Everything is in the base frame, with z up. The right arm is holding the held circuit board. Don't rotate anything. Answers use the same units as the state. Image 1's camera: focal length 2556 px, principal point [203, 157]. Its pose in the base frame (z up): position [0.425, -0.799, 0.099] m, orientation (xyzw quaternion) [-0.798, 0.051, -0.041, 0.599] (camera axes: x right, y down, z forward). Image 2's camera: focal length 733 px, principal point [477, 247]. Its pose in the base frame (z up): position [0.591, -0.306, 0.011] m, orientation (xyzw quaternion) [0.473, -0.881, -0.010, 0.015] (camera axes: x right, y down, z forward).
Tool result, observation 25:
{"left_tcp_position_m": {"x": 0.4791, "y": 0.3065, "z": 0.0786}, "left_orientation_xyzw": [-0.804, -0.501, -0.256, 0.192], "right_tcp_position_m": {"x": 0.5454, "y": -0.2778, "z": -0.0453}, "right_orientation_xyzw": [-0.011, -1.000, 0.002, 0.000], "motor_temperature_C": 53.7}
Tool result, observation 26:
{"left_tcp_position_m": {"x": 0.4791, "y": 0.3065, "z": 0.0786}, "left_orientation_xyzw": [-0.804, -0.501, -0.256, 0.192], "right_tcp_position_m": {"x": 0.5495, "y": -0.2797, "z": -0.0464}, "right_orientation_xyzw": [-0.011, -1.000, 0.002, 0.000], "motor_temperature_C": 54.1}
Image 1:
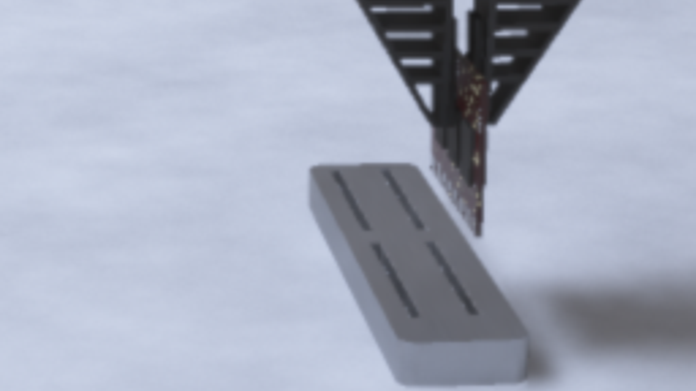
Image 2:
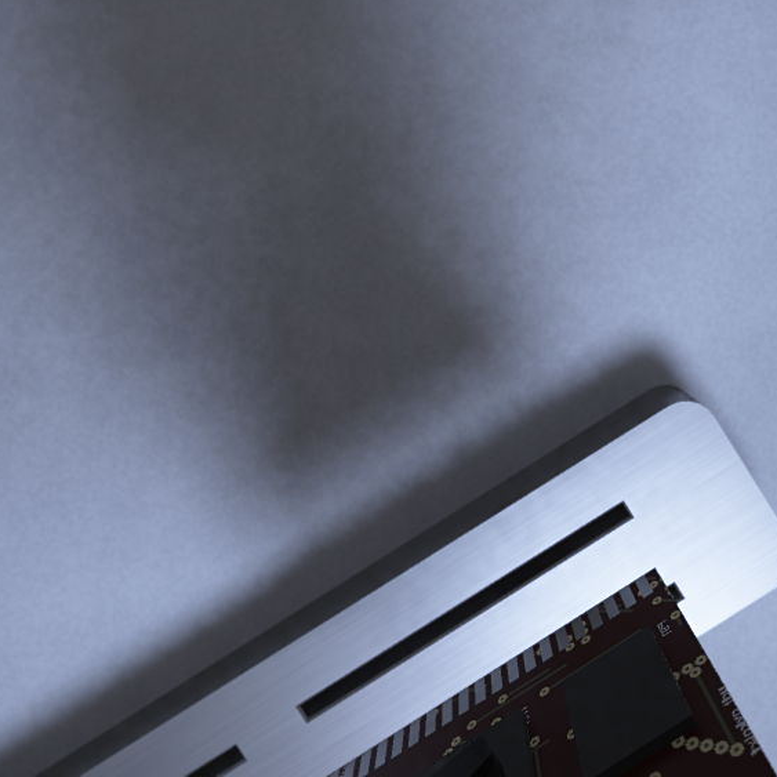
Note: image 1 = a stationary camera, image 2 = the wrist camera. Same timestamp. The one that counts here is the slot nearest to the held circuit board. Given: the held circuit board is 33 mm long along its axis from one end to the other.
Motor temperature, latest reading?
54.1 C

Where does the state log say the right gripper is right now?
{"x": 0.5495, "y": -0.2797, "z": -0.0464}

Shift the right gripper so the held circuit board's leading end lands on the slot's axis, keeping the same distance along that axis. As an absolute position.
{"x": 0.5493, "y": -0.2798, "z": -0.0464}
